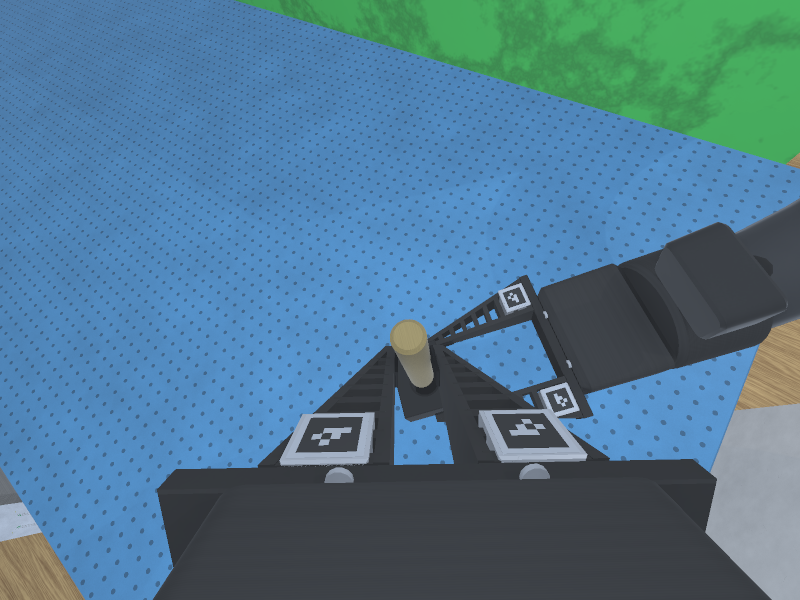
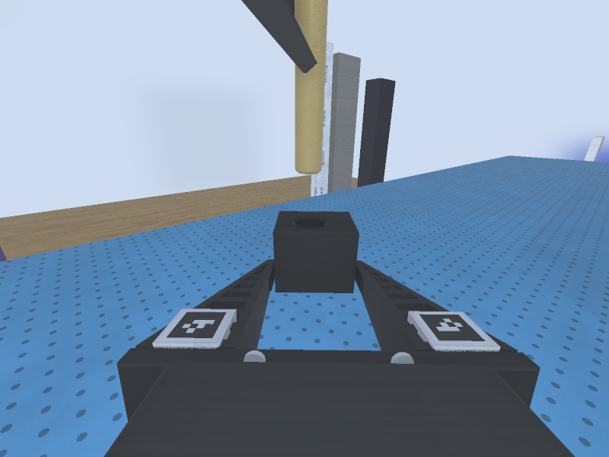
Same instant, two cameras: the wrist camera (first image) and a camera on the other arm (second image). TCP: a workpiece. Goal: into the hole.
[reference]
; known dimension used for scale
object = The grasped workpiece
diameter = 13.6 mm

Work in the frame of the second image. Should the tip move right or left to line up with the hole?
Right
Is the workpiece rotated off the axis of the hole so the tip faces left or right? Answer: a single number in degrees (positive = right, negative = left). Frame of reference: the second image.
0
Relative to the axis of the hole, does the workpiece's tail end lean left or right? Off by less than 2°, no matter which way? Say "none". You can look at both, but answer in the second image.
none
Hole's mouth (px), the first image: (424, 380)
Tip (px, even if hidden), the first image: (421, 375)
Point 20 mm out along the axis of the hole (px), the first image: (422, 375)
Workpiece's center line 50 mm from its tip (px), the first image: (414, 354)
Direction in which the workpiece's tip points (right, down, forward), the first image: [0.12, 0.39, 0.91]
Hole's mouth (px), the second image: (310, 221)
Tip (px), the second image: (308, 172)
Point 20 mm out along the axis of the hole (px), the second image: (310, 185)
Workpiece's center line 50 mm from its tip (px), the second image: (310, 57)
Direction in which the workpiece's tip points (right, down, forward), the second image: [-0.01, 0.92, 0.39]
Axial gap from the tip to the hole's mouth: 26.7 mm
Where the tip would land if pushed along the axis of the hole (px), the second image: (307, 221)
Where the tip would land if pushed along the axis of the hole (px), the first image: (424, 383)
